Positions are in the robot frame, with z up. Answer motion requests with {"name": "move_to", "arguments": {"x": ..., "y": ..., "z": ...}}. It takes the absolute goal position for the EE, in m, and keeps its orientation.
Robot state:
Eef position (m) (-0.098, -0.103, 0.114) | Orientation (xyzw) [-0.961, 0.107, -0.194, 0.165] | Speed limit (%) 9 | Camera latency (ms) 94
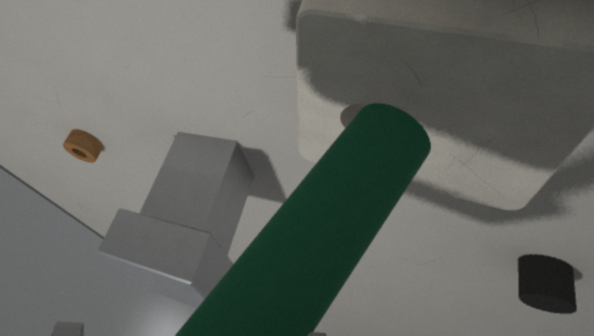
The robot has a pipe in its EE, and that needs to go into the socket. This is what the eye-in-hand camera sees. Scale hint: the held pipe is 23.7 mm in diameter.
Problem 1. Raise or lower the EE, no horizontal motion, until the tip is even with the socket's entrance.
{"name": "move_to", "arguments": {"x": -0.098, "y": -0.103, "z": 0.097}}
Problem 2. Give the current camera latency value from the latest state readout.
94 ms
